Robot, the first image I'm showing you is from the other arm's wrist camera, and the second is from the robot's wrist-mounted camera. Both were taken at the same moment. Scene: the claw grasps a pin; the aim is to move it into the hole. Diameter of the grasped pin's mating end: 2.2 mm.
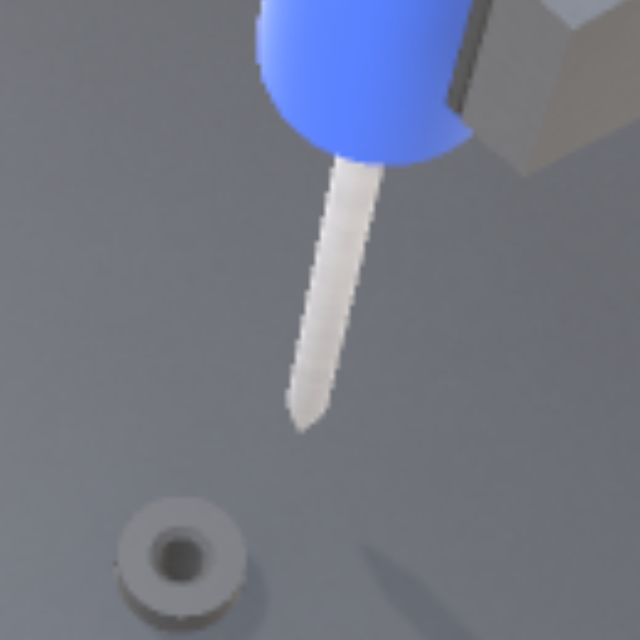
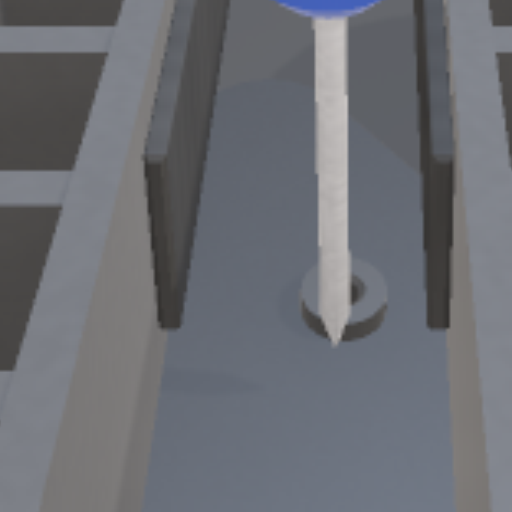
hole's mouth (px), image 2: (344, 289)
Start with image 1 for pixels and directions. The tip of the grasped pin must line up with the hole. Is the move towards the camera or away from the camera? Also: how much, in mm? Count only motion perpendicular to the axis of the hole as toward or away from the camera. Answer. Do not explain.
towards, 7 mm
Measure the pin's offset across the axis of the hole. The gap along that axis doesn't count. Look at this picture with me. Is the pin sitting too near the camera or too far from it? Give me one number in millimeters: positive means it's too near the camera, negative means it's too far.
-7 mm
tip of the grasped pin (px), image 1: (301, 429)
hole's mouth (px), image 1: (182, 556)
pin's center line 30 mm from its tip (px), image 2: (330, 35)
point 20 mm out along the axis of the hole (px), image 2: (349, 110)
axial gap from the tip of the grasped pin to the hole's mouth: 4 mm
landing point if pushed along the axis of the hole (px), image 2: (334, 374)
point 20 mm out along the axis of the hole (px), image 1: (204, 372)
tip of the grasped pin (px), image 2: (335, 344)
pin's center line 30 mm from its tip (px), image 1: (367, 123)
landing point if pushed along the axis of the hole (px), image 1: (295, 460)
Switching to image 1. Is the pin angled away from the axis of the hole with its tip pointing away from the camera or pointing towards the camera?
away
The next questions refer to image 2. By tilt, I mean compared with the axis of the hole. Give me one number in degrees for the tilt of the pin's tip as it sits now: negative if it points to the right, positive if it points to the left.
-1.9°
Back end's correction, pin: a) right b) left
a
